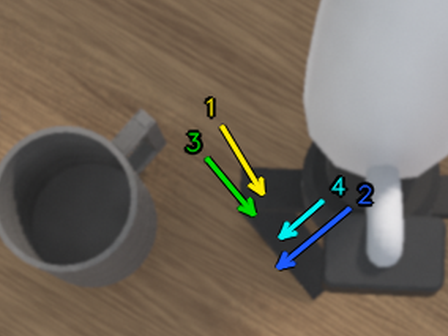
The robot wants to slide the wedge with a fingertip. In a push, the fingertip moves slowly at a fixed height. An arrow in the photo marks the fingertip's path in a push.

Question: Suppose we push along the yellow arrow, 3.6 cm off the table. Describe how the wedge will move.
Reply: It slides along with almost no turn.
